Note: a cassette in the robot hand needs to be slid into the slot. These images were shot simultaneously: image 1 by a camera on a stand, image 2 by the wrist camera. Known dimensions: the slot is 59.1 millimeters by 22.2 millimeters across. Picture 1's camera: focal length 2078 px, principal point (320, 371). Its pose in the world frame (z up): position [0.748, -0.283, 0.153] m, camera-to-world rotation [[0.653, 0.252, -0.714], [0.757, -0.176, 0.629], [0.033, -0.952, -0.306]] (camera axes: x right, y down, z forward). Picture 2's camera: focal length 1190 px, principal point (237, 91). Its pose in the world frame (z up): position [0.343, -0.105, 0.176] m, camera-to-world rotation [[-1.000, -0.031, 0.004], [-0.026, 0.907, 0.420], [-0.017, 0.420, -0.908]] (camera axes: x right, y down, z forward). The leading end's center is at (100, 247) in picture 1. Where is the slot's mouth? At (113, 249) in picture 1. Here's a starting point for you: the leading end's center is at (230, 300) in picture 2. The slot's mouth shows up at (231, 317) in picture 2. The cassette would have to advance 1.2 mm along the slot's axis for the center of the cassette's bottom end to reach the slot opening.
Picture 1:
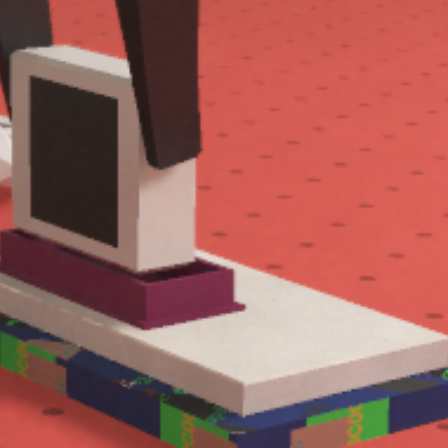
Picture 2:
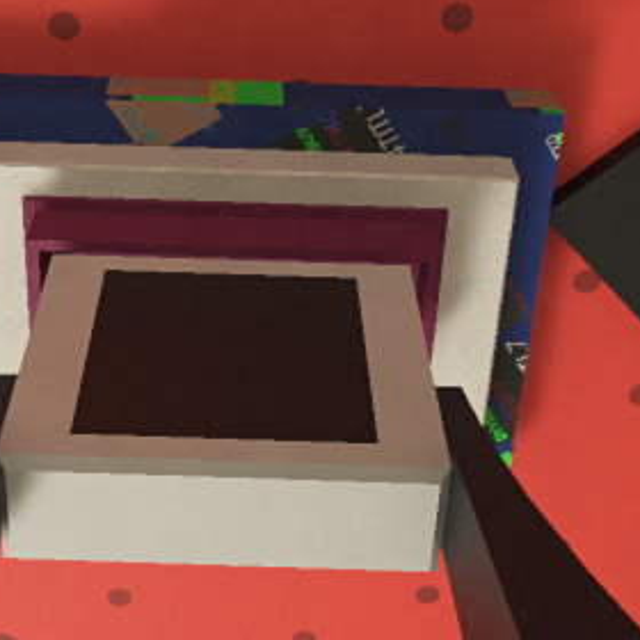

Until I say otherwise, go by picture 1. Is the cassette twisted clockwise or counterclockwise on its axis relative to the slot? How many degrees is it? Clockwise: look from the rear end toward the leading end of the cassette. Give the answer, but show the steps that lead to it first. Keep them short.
Across its leading end, its midline runs from (77, 251) to (123, 243)
Matched to the slot, that would run from (77, 251) to (123, 243)
So it's rolled about 0°
Final answer: 0 degrees
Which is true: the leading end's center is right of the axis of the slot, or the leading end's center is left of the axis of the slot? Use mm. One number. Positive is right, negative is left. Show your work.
Leading end at (100, 247), slot at (113, 249)
Gap along the axis ≈ 1.2 mm
Pushed straight in, it lands at (100, 252)
Its miss has a component of 12.5 px left
Scale that way ≈ 4.11 px/mm
Offset = 12.5 / 4.11 = 3.0 mm
Final answer: -3.0
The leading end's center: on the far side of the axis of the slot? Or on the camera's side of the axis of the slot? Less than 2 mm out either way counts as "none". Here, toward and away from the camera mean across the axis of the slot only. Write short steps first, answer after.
Picture 1: leading end at (100, 247), slot at (113, 249)
Picture 2: leading end at (230, 300), slot at (231, 317)
Let g be the gap along the axis, d the offset away from picture 1's camera, and s the offset to the right in picture 1
s ≈ -3.0 mm
In picture 1 it looks 0.5 mm out along the axis: 0.97 g + 0.25 d = 0.5
In picture 2 it looks -0.3 mm across the axis (right is positive): 0.82 d - 0.57 s = -0.3
Solving: g = 1.1 mm, d = -2.5 mm
Final answer: Camera's side
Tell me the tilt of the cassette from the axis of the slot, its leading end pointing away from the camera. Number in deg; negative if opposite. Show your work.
If it were straight, the cassette would be seen about 75° from end-on
It's seen about 75° from end-on
Its rear end leans 75 - 75 = 0°
Final answer: 0
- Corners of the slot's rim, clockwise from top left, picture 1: (9, 231), (82, 219), (223, 269), (148, 283)
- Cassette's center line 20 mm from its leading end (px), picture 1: (101, 167)
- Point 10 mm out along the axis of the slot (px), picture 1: (113, 210)
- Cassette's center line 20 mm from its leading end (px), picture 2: (226, 384)
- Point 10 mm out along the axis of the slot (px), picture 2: (230, 357)
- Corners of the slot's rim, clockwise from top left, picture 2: (38, 250), (428, 262), (415, 381), (44, 369)
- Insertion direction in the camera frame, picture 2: [0.02, -0.42, 0.91]
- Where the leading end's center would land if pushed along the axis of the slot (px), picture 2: (230, 296)
